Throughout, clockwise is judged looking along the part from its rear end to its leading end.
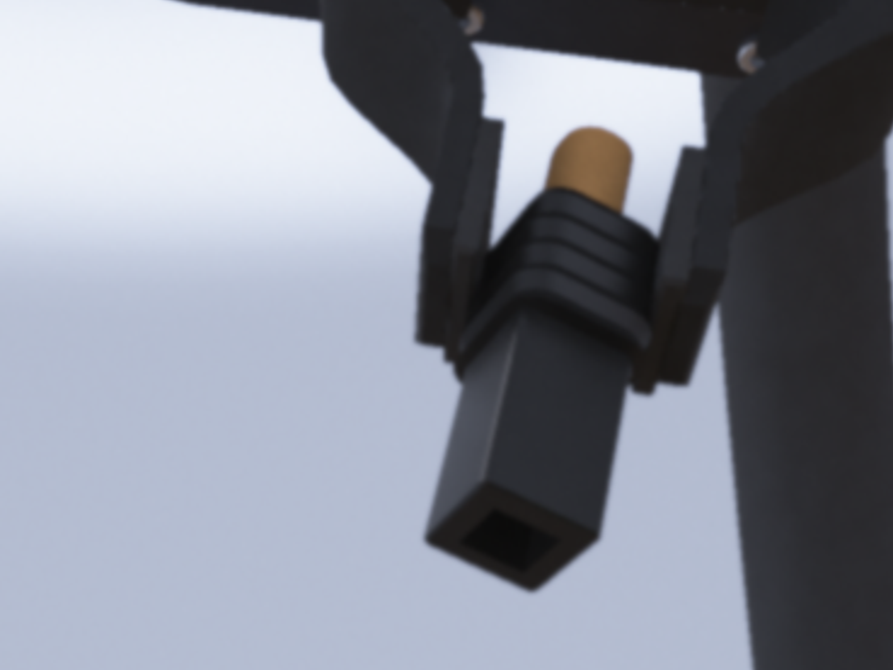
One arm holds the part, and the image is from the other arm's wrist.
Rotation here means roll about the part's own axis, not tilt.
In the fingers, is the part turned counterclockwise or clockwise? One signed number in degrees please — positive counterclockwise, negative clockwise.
23.6
